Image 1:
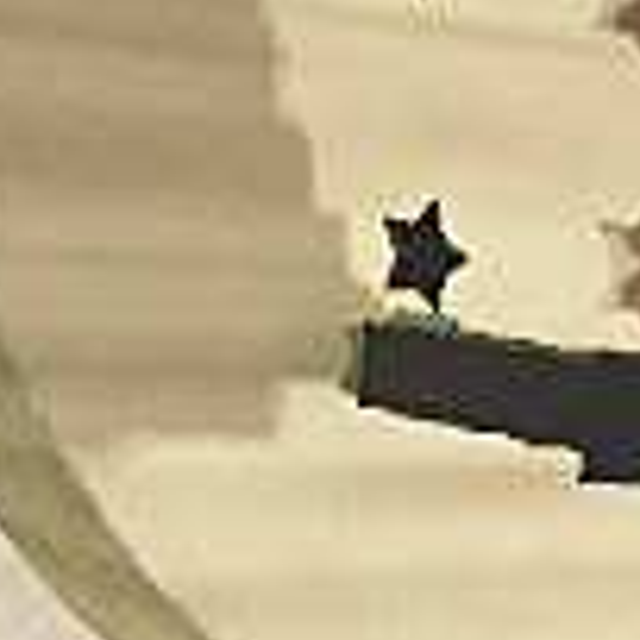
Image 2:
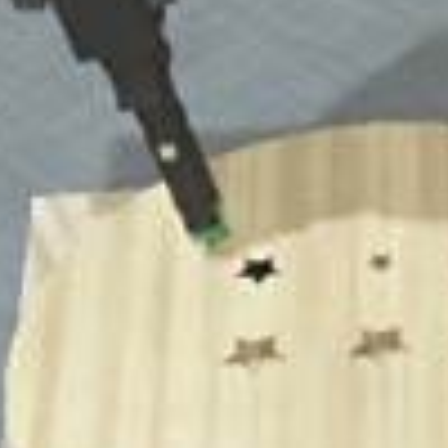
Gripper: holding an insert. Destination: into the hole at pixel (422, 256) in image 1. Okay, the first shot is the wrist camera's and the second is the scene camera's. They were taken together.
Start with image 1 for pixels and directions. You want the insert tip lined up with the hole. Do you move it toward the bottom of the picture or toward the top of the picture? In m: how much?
Up, 0.0075 m
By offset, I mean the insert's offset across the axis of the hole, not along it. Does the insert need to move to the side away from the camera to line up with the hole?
Yes
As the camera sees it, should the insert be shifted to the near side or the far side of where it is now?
the far side
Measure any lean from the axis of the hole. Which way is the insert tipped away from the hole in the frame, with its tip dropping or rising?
rising
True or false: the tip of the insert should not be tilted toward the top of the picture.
True
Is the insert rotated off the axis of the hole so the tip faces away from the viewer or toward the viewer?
Away
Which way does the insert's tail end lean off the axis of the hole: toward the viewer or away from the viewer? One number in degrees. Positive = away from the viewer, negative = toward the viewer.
-3
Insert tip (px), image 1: [376, 359]
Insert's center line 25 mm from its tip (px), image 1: [588, 401]
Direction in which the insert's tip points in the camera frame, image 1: [-0.66, -0.17, 0.73]
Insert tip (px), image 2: [213, 237]
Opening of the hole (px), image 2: [258, 269]
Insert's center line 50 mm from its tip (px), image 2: [115, 7]
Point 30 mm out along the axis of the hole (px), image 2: [230, 137]
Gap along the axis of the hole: 0.0028 m
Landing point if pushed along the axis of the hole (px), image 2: [216, 249]
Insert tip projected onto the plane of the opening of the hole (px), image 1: [353, 361]
